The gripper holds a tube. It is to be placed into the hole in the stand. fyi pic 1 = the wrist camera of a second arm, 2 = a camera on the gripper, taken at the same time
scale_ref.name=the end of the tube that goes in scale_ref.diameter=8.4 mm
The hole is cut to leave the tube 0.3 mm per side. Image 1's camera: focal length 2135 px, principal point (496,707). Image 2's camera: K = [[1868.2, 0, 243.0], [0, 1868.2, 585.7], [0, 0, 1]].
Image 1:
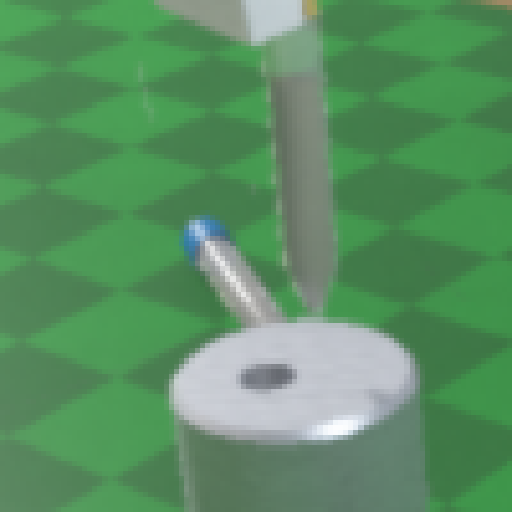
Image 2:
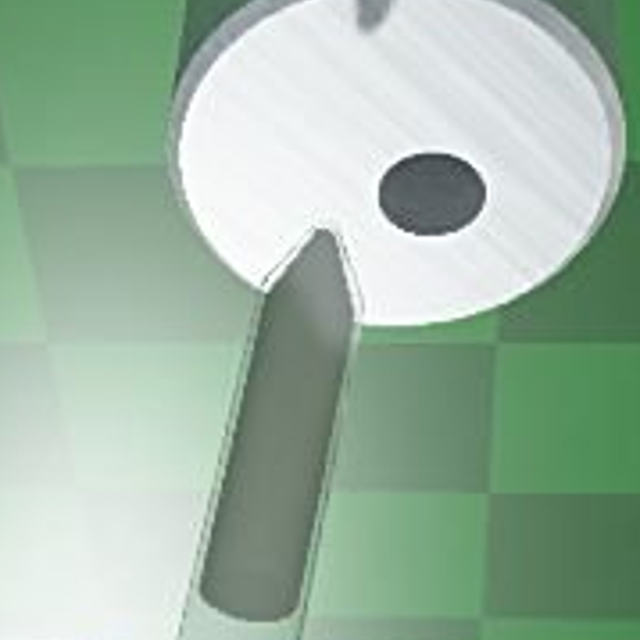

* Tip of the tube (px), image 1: (315,314)
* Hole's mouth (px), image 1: (266,376)
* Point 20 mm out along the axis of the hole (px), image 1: (252,254)
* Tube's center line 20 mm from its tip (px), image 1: (303,182)
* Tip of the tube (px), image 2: (326,228)
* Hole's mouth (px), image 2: (431,195)
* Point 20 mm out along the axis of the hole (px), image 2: (429,367)
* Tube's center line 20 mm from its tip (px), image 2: (284,427)
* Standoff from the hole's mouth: 0.80 cm
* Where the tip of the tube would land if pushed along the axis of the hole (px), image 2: (330,163)
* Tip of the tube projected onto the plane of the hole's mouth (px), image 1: (320,361)
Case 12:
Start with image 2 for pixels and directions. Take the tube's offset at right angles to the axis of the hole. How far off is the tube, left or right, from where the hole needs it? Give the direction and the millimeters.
8.4 mm left
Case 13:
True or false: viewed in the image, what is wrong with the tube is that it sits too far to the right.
False
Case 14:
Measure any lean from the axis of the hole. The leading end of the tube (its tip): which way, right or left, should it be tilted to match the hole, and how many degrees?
Left, 6°
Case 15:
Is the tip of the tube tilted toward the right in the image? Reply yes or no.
yes
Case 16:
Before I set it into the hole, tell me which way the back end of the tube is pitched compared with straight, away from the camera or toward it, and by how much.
Away from the camera by 6°
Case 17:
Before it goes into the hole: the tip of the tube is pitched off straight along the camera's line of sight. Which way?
Toward the lens
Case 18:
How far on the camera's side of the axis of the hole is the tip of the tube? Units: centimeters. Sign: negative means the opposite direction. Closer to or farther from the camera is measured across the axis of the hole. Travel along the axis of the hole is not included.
0.31
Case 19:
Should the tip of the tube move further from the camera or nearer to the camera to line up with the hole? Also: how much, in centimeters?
Further, 0.31 cm
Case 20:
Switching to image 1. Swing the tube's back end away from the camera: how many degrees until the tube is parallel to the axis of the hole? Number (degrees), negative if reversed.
-9
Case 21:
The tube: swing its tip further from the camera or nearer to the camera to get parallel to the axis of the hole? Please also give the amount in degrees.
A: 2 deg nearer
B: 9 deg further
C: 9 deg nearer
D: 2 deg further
B
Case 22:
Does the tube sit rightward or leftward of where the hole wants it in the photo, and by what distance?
Rightward, 8.3 mm
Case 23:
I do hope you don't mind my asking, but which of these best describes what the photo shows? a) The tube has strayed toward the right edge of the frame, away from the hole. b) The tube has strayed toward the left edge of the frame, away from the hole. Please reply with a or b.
a
